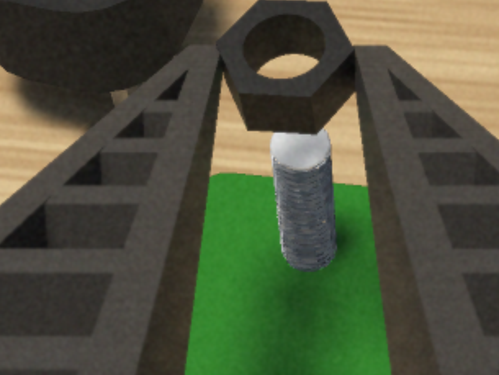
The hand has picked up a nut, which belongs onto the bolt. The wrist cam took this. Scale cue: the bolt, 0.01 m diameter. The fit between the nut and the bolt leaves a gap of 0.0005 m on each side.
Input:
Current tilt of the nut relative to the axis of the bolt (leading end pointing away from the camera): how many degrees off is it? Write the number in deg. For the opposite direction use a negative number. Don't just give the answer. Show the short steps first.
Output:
If it were straight, the nut would be seen about 39° from end-on
It's seen about 38° from end-on
Its tail end leans 39 - 38 = 1° toward the camera, so its leading end points away from the camera
Final answer: +1
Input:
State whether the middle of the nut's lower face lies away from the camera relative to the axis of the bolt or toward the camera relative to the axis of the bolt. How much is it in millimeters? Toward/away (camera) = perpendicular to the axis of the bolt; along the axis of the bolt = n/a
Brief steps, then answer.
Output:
Leading end at (291, 85), bolt at (300, 143)
Gap along the axis ≈ 25.4 mm
Pushed straight on, it lands at (300, 190)
Its miss has a component of 47.2 px toward the camera
Scale that way ≈ 5.37 px/mm
Offset = 47.2 / 5.37 = 8.8 mm
Final answer: toward, 8.8 mm
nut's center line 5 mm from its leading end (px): (287, 62)
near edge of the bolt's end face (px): (302, 168)
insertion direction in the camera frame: [0.06, 0.70, 0.71]
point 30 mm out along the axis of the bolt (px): (289, 15)
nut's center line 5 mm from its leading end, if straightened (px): (289, 61)
